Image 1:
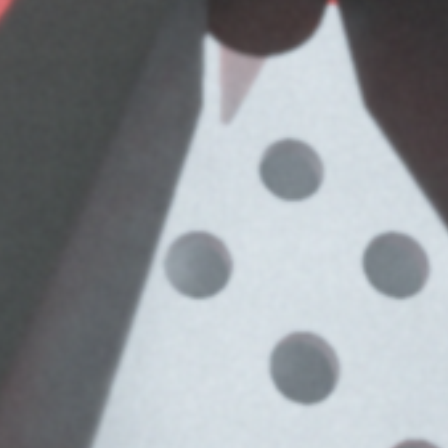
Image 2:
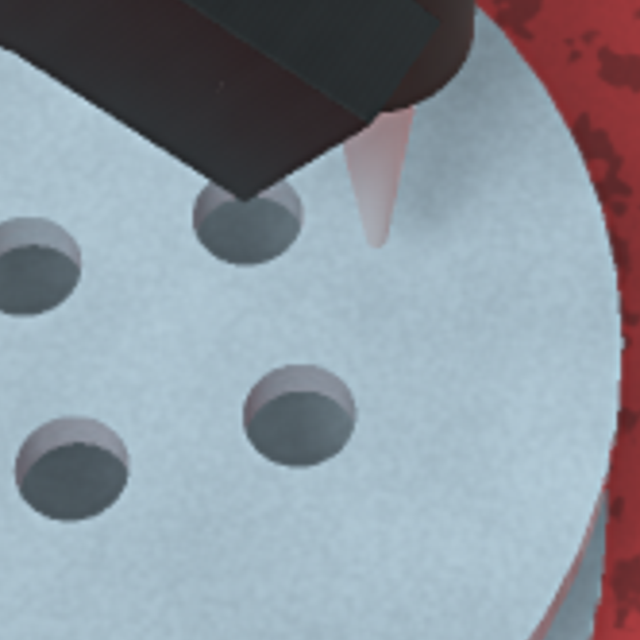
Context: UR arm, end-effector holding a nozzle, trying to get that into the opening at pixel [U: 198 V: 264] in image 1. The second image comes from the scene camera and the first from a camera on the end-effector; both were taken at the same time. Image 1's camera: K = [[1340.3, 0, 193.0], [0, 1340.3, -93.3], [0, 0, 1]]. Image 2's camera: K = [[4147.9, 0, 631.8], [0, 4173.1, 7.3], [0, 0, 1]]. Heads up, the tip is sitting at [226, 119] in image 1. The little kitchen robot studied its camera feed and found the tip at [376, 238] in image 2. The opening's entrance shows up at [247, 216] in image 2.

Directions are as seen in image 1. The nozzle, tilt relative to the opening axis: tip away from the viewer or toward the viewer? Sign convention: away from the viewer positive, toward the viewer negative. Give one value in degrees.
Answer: 0
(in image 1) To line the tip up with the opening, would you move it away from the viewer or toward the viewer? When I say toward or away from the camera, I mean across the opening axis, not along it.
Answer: Toward
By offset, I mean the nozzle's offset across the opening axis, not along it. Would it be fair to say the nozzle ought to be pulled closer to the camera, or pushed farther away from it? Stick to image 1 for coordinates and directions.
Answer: pulled
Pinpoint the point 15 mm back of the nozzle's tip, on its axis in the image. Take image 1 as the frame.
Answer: [241, 60]
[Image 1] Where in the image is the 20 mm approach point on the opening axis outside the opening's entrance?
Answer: [215, 204]
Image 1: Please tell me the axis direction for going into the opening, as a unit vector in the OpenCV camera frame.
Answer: [-0.08, 0.53, 0.84]
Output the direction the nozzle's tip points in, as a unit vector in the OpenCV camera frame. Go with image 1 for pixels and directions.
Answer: [-0.08, 0.53, 0.84]
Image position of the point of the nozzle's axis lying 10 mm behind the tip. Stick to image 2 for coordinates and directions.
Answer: [375, 168]
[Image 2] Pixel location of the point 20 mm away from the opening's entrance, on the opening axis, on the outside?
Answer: [236, 78]
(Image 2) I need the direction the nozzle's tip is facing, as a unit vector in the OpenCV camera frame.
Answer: [-0.04, 0.51, 0.86]
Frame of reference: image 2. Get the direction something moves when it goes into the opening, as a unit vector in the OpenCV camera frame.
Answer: [-0.04, 0.51, 0.86]
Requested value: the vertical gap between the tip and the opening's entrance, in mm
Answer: 12.6
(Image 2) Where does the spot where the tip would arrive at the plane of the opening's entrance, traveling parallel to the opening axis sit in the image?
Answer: [378, 321]
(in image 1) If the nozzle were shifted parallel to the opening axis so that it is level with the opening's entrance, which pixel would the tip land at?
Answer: [215, 161]
